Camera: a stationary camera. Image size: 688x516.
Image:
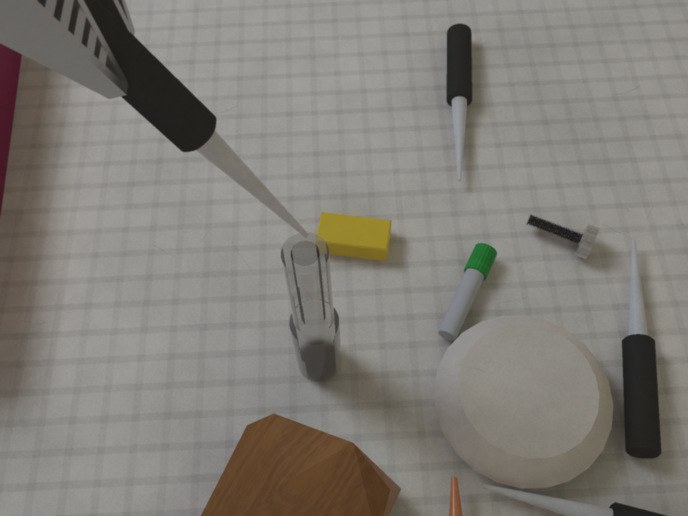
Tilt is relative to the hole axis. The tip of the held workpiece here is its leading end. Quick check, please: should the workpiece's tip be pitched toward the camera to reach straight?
No

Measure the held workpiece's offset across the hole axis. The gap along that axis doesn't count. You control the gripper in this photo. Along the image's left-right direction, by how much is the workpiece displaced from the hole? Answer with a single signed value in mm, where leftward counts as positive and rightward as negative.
-1.2 mm

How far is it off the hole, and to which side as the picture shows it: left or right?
1.2 mm to the right

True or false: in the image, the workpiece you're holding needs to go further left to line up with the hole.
True

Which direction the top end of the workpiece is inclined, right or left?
It is inclined to the left.

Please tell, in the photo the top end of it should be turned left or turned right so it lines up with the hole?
right

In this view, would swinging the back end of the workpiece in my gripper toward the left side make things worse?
Yes

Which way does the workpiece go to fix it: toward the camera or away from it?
Toward the camera, 2.5 mm.
